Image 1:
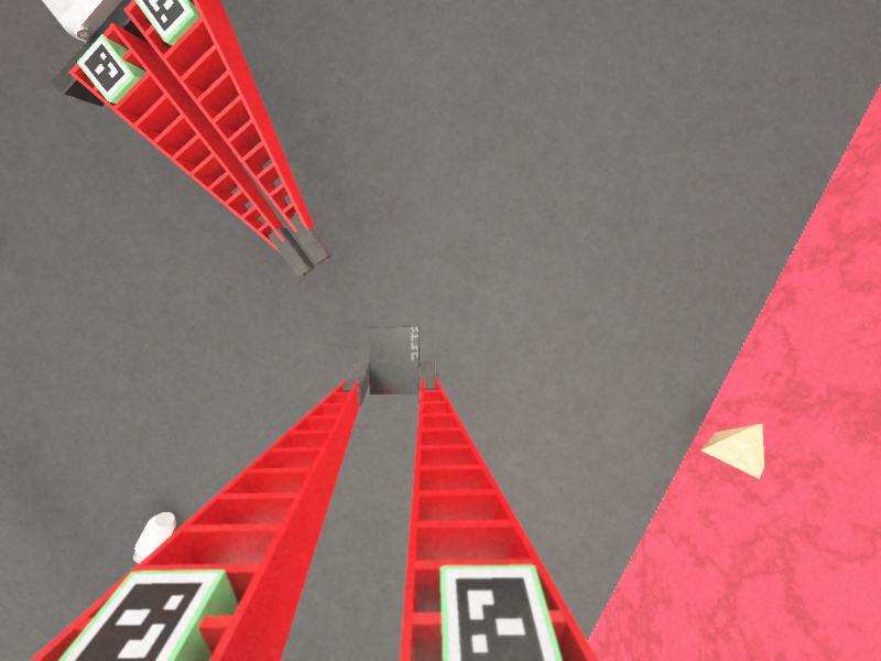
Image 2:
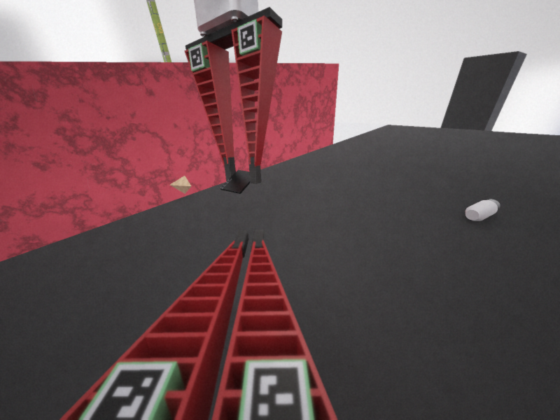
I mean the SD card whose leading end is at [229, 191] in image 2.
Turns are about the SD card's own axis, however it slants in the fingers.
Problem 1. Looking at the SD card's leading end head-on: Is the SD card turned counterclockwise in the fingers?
no
